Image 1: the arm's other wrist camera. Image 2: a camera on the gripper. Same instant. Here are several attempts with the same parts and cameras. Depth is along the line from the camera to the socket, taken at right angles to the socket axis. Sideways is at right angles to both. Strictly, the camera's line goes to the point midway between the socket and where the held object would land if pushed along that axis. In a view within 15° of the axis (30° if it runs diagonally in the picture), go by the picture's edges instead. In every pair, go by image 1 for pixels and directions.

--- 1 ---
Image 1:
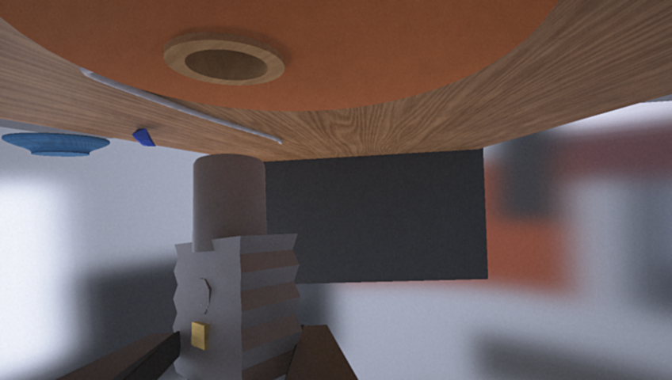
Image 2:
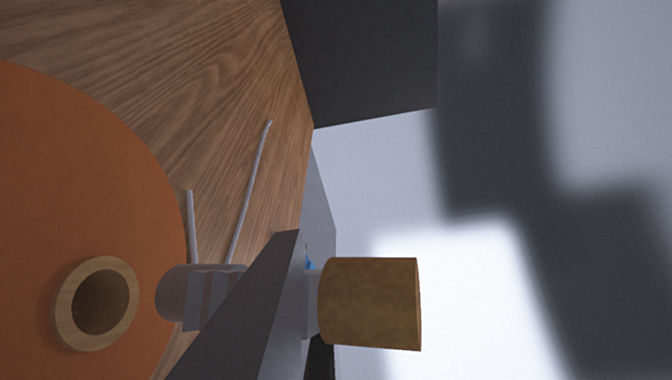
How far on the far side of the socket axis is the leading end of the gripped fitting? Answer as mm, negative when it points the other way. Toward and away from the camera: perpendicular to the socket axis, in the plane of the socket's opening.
1.8
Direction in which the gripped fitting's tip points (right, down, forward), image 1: [-0.07, -0.98, 0.17]

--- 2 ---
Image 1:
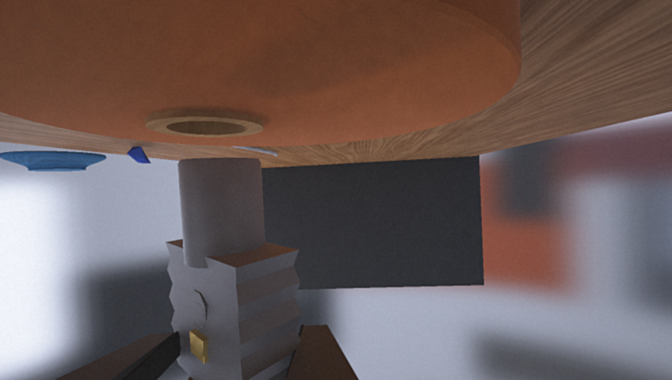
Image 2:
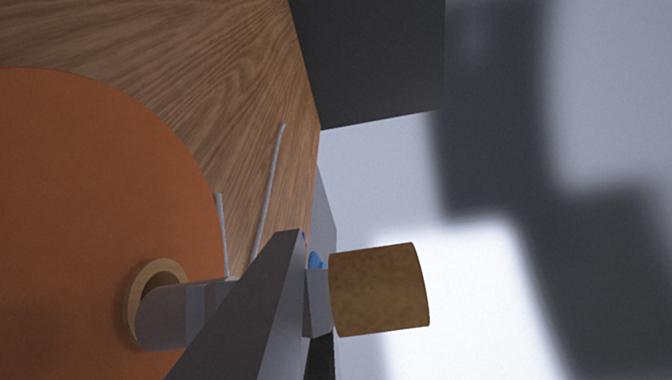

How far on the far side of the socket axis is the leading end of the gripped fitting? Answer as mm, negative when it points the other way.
-17.3
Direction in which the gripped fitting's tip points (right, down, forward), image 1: [-0.03, -1.00, -0.06]

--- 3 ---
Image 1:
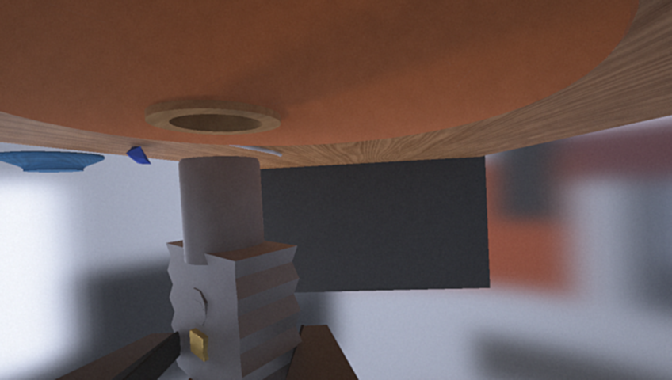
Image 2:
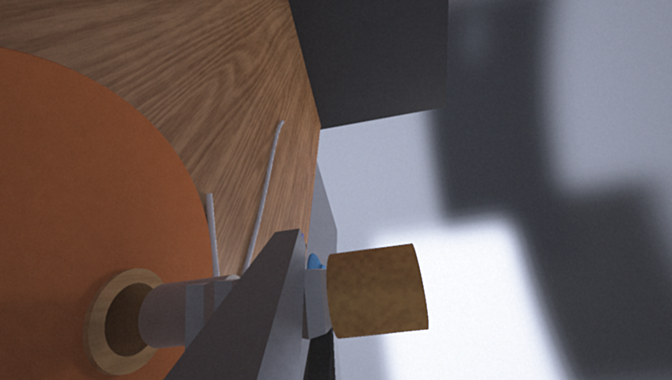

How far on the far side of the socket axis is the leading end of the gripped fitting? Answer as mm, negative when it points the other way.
0.0
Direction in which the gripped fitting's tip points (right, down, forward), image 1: [-0.05, -1.00, -0.03]

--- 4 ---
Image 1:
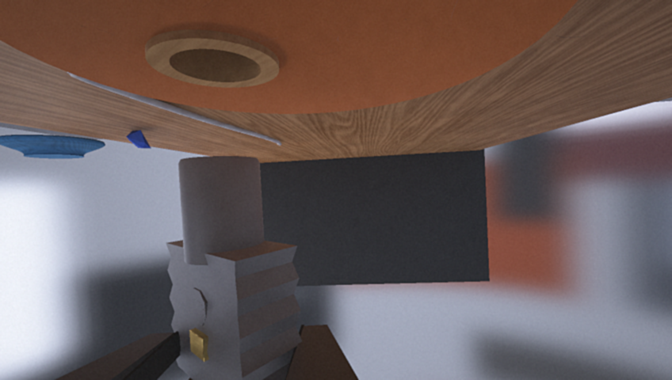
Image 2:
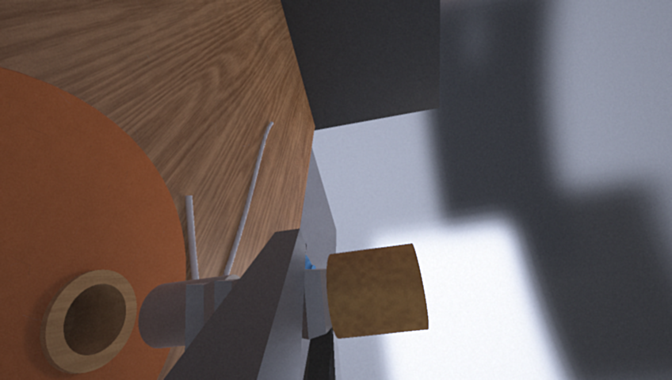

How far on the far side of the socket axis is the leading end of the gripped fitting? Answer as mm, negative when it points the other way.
-1.7
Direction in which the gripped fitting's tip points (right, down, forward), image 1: [-0.05, -1.00, -0.03]
